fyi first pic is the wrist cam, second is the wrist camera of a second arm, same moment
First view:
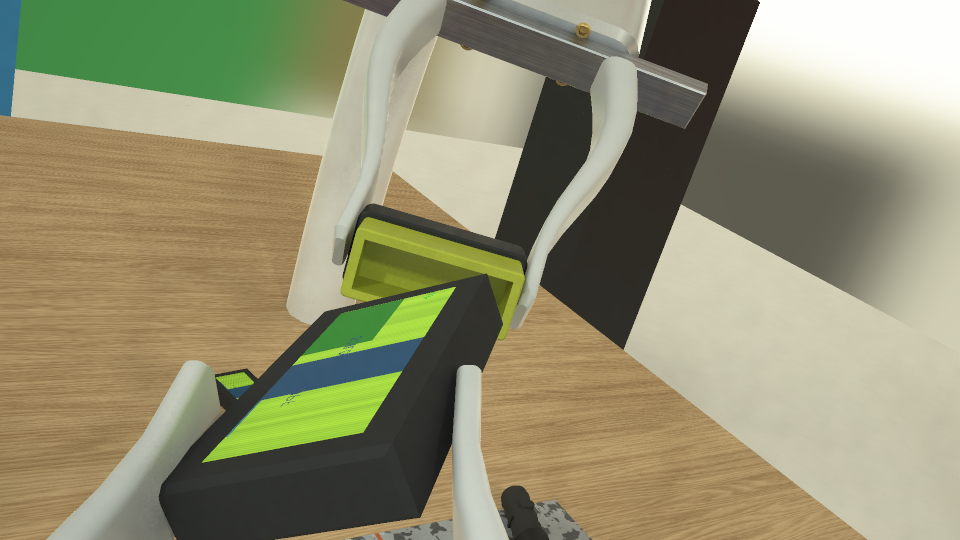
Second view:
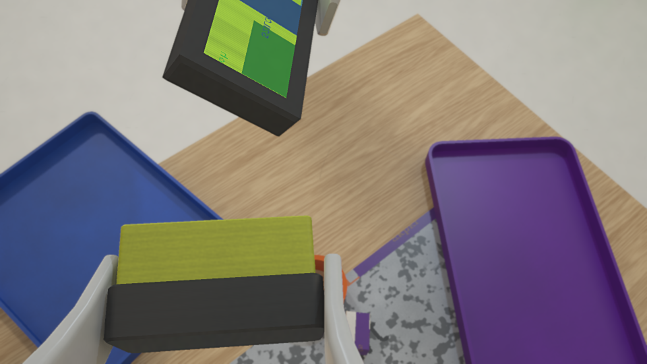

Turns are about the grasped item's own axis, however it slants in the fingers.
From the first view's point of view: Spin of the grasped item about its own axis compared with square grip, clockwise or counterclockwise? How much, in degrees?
18.2 deg counterclockwise

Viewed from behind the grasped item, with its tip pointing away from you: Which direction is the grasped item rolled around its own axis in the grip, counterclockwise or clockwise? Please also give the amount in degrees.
18.2 deg counterclockwise

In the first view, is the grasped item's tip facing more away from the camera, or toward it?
away

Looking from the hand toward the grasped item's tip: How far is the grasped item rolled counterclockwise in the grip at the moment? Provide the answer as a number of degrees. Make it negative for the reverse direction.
18.2

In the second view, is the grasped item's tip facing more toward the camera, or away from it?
toward
